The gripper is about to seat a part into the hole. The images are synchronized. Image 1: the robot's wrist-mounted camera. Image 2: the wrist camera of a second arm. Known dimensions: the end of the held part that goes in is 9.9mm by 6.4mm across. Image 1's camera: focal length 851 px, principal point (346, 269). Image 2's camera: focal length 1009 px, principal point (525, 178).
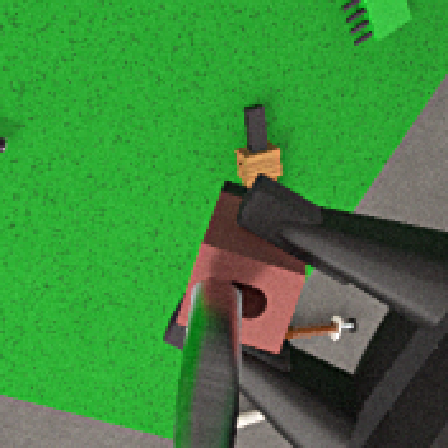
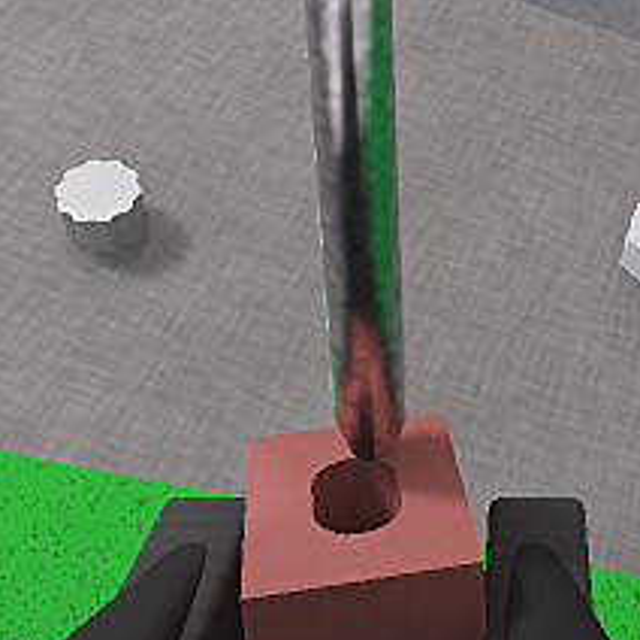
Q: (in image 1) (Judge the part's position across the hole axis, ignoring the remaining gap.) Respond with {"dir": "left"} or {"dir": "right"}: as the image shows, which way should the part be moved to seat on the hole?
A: {"dir": "right"}

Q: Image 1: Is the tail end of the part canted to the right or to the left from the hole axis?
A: right

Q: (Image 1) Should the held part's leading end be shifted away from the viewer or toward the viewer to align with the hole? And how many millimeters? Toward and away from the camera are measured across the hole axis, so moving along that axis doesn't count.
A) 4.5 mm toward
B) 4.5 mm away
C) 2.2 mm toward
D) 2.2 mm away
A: D

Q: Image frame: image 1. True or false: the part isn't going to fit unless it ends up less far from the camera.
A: False
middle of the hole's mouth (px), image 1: (240, 300)
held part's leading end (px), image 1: (217, 287)
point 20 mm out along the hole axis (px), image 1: (231, 344)
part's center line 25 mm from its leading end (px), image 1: (212, 347)
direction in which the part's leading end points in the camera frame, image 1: [-0.10, -0.39, 0.91]
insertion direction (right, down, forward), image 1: [-0.03, -0.37, 0.93]
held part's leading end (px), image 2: (371, 440)
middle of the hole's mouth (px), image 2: (355, 493)
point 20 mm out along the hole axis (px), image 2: (341, 283)
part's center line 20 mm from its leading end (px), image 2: (360, 244)
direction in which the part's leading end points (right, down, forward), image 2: [-0.01, 0.92, 0.39]
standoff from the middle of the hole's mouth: 1.8 mm
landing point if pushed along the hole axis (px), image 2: (372, 456)
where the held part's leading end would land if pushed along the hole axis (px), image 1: (218, 284)
